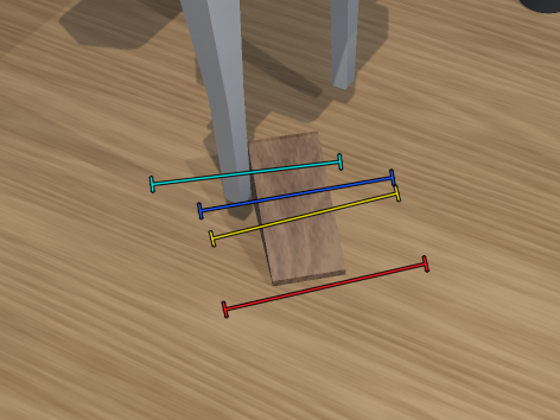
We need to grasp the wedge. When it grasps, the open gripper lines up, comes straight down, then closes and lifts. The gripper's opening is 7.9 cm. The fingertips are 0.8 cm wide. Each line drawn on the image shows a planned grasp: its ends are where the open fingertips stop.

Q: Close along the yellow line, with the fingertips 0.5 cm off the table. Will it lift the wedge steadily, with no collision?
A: Yes
